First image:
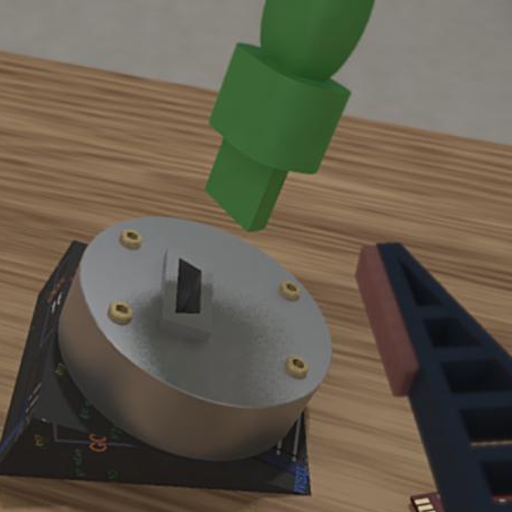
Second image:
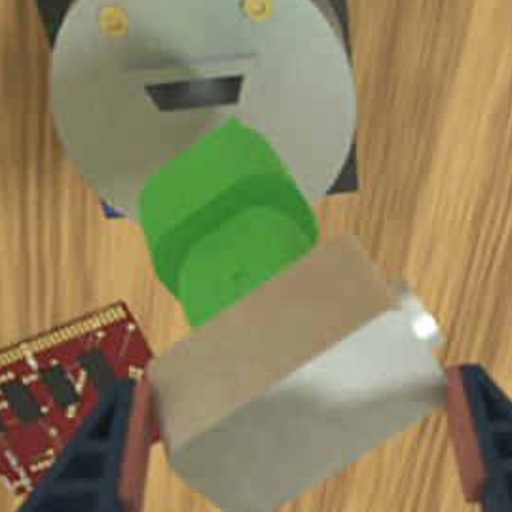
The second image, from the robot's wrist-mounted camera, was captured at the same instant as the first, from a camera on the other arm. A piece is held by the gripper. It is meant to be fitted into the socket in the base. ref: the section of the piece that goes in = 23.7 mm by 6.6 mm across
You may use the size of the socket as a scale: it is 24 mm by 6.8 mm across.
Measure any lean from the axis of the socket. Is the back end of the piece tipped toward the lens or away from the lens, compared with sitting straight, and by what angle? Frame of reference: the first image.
Away from the lens, 12°
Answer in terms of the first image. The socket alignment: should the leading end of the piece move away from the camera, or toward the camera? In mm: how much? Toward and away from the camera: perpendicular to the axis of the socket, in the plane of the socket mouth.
1.4 mm toward
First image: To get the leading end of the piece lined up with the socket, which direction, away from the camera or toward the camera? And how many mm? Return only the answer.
1.4 mm toward
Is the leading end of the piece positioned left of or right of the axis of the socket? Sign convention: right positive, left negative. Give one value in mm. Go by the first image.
2.1
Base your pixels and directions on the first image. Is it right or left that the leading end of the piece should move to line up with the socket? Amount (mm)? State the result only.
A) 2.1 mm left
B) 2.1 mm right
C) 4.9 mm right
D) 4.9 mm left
A
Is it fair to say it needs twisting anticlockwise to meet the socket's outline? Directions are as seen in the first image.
No
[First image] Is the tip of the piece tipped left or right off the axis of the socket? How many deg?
5 degrees right
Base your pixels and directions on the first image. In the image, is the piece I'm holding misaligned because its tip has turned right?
Yes
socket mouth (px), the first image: [189, 287]
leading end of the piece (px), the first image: [235, 212]
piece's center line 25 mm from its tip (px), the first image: [272, 119]
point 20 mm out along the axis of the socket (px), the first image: [217, 230]
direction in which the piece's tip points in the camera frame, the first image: [-0.31, 0.84, 0.43]
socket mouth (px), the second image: [196, 94]
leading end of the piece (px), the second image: [198, 158]
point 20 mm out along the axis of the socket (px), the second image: [193, 134]
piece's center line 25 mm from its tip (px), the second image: [222, 214]
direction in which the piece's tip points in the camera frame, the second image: [-0.31, -0.66, 0.69]
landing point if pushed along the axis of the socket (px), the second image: [201, 103]
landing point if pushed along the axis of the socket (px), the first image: [197, 288]
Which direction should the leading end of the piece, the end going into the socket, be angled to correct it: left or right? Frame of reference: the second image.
right
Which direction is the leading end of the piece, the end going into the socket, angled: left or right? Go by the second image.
left
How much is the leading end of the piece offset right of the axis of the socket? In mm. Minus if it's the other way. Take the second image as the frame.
1.4
